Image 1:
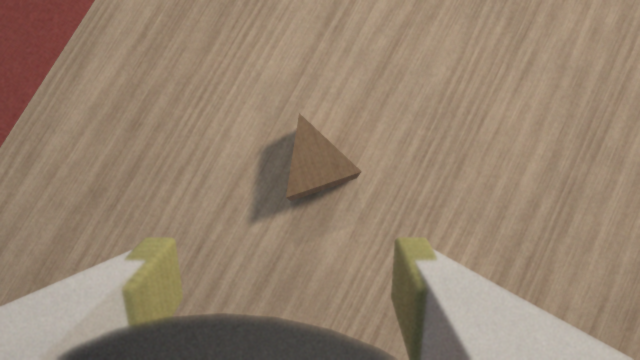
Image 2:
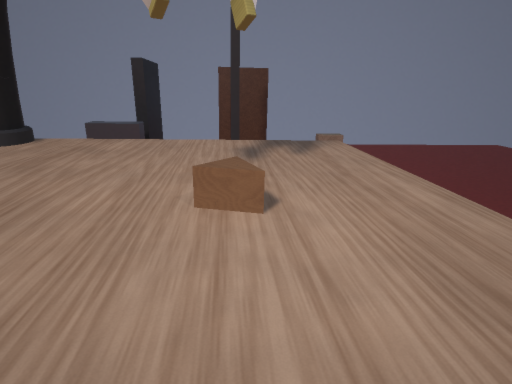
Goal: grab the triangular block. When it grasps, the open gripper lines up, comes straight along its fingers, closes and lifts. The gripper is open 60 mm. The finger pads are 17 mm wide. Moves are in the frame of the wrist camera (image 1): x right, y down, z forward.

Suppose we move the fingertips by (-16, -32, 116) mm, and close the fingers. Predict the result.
A finger hits the triangular block on the way in.

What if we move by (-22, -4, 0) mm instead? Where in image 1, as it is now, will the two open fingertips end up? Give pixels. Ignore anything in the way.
(102, 256) and (314, 256)

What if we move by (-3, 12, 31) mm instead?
(203, 280) and (367, 280)
